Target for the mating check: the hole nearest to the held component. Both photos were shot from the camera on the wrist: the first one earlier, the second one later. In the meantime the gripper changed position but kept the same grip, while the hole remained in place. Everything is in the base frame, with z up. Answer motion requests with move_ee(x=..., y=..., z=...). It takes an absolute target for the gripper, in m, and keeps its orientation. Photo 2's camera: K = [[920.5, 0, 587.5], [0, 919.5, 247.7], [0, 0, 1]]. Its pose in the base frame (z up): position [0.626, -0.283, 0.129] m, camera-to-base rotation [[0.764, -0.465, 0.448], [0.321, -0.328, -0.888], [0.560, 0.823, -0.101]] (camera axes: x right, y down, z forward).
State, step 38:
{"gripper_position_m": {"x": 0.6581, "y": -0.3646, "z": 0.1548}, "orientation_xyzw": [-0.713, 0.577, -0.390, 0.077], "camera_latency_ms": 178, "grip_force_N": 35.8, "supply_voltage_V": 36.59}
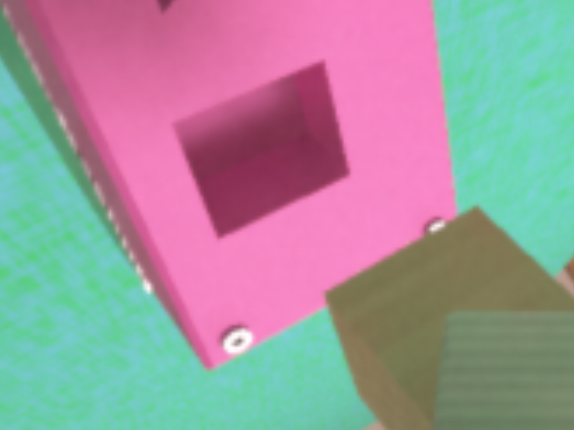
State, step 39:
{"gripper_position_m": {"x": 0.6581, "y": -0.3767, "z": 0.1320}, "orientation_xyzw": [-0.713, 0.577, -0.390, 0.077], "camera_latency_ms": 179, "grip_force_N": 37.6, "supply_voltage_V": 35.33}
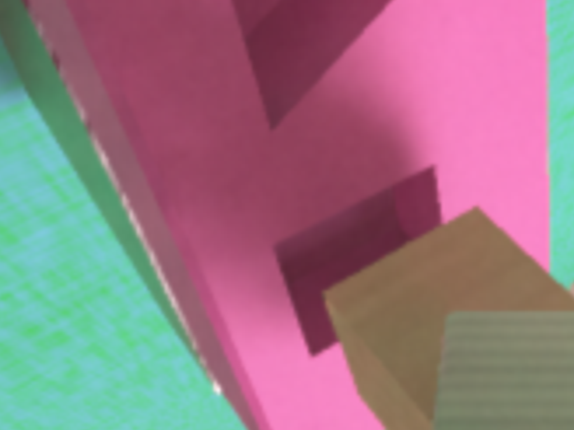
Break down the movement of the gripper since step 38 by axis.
{"x": 0.0000, "y": -0.0121, "z": -0.0228}

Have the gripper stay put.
move_ee(x=0.6581, y=-0.3767, z=0.1320)

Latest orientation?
[-0.713, 0.577, -0.390, 0.077]
